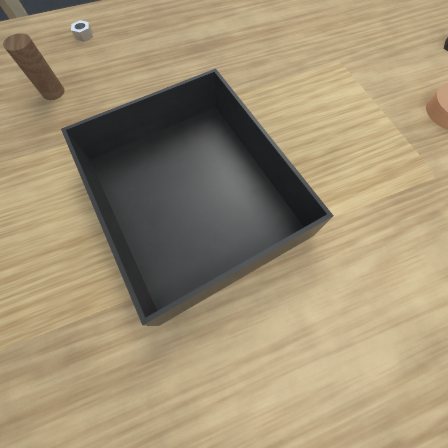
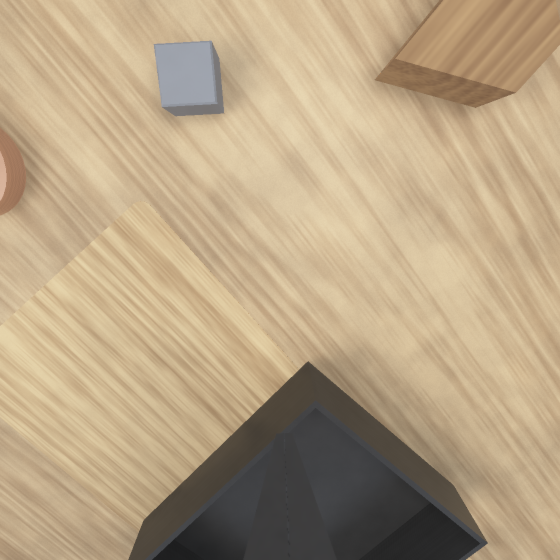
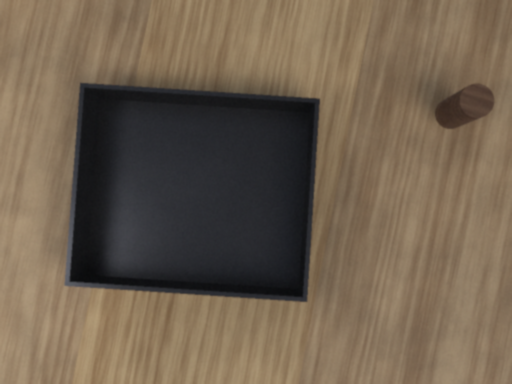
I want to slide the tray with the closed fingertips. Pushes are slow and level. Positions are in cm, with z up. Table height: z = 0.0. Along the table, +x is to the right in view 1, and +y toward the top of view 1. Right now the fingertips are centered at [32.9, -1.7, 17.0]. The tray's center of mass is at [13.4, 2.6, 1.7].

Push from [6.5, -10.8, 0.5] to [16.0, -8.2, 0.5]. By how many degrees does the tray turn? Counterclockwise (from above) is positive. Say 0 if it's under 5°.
23
